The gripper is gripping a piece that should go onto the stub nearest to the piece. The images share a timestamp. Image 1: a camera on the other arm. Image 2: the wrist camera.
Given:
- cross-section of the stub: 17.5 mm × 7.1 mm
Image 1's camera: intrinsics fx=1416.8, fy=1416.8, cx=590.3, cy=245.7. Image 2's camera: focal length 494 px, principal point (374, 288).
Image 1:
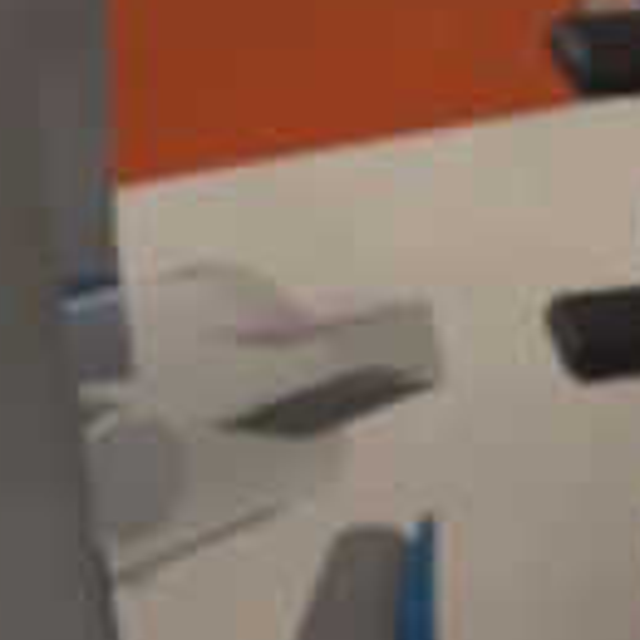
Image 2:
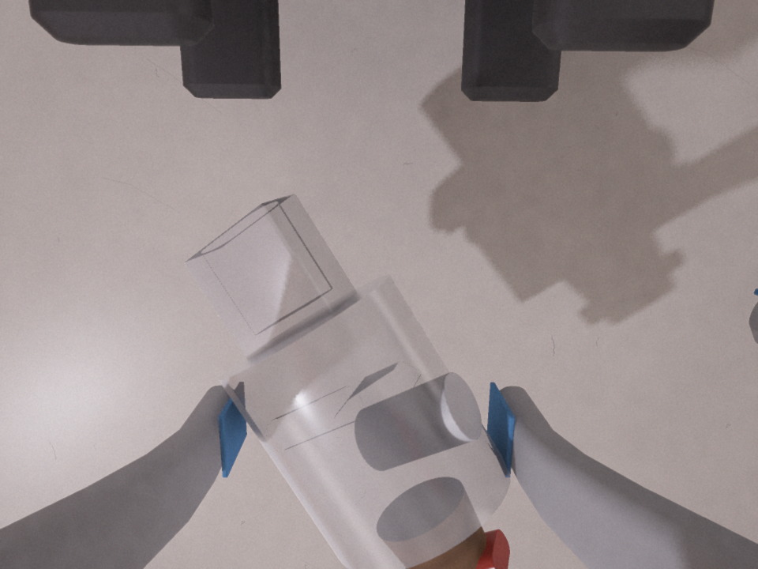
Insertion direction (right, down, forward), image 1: [0.97, -0.10, 0.23]
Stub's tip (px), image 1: (556, 340)
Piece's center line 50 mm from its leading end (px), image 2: (380, 448)
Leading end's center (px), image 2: (239, 228)
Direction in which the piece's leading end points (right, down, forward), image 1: [0.67, -0.23, 0.70]
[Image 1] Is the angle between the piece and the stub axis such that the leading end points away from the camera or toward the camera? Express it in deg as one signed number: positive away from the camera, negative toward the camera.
31
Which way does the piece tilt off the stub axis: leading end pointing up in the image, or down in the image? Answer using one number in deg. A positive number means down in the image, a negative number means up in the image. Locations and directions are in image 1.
-11
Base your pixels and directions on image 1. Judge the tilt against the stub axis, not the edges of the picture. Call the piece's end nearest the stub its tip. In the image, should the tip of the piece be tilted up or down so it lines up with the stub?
down
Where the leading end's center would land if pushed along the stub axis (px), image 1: (558, 316)
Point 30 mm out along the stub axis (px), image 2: (242, 259)
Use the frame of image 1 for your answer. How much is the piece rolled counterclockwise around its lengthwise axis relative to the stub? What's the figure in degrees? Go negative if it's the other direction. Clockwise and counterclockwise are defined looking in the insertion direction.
23
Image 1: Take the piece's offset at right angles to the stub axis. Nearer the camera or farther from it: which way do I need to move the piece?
Farther from it.
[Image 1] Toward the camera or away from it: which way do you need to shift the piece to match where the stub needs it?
Away
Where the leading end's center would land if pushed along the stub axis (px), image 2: (231, 94)
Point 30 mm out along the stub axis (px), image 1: (335, 367)
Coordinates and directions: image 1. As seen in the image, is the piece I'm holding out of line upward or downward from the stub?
upward
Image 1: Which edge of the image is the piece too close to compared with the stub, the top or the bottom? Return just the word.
top
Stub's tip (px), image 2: (233, 97)
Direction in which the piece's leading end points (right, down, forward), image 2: [-0.53, -0.85, -0.09]
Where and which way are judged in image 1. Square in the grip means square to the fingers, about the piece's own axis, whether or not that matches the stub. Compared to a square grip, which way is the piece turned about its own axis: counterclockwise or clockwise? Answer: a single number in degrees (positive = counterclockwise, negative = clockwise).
25
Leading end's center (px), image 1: (385, 336)
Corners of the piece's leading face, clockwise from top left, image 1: (326, 293), (431, 294), (448, 384), (343, 375)
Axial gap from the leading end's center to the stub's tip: 23.3 mm
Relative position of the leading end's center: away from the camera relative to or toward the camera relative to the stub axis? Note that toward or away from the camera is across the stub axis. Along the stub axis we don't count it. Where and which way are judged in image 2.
Toward
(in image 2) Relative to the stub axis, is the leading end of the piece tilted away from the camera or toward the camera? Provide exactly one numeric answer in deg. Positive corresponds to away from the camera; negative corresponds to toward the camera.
16
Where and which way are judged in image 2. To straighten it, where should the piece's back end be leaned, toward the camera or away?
It should be leaned away from the camera.
